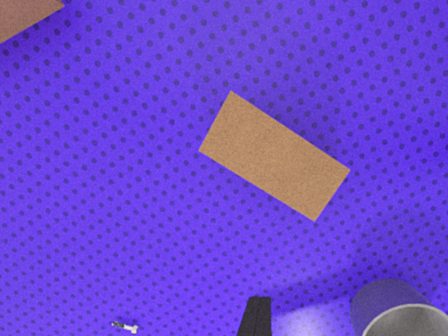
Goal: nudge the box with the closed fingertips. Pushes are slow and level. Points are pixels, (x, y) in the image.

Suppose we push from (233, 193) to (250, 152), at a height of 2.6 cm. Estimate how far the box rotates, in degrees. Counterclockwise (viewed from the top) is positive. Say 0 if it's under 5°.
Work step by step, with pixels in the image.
In the image, it goes mostly up.
The center of mass is at (276, 159).
The push's line passes left of the center of mass.
Pushing up, left of the center of mass, turns it clockwise.
Answer: -21
